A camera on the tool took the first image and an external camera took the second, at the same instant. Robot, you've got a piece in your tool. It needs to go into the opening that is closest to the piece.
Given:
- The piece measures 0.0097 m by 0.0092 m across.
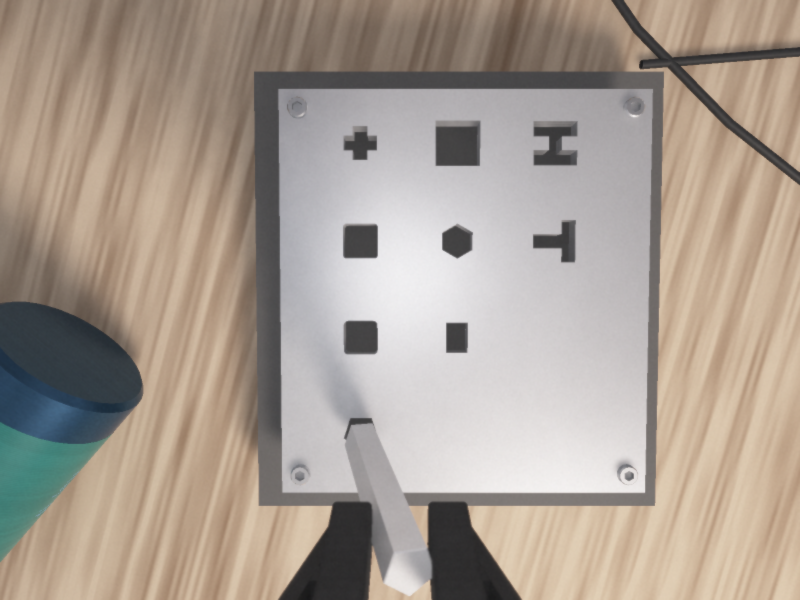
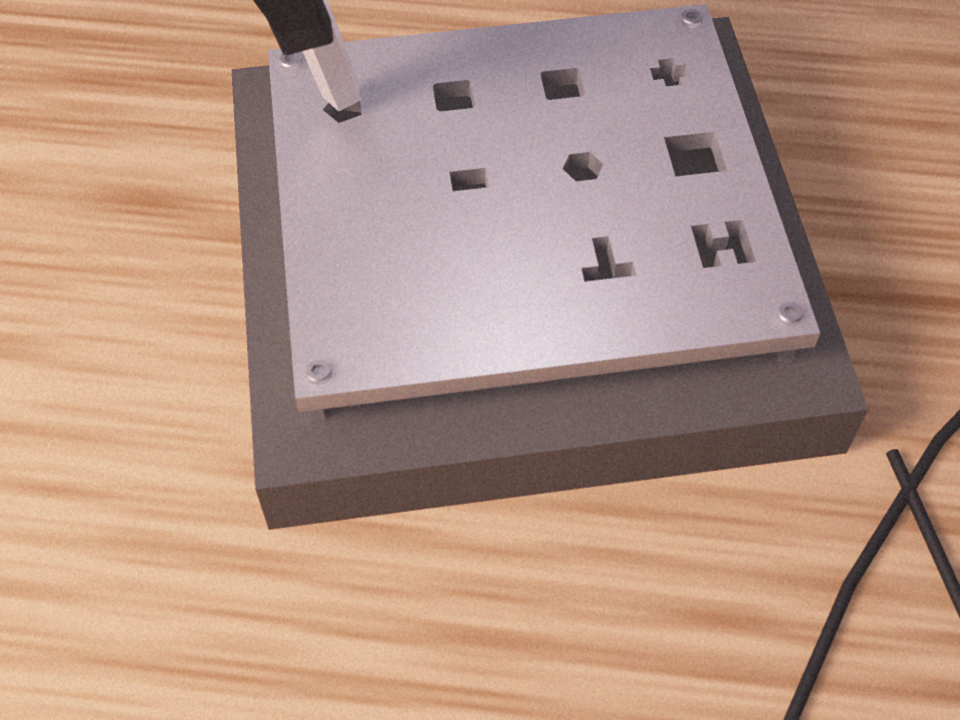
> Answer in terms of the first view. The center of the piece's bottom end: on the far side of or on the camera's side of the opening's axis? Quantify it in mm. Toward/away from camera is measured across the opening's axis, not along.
0 mm
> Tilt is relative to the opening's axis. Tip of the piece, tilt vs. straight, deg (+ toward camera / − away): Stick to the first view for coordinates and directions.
4°
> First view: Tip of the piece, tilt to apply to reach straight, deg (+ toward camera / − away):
-4°
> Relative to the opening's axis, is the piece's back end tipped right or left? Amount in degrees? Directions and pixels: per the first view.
15° right
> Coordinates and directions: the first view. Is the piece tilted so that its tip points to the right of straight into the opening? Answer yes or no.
no
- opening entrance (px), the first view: (361, 432)
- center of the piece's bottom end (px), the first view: (361, 437)
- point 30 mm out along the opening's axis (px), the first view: (350, 472)
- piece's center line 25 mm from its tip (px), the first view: (378, 484)
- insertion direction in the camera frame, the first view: [0.00, -0.04, 1.00]
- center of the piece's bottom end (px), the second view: (343, 93)
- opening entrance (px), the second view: (343, 107)
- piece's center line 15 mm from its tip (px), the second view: (329, 61)
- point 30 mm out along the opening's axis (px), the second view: (331, 15)
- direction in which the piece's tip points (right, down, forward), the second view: [0.10, 0.31, 0.95]
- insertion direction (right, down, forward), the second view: [0.00, 0.54, 0.84]
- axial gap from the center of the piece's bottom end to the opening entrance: 6 mm
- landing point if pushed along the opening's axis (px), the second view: (345, 109)
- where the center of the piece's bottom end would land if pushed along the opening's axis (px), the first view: (363, 431)
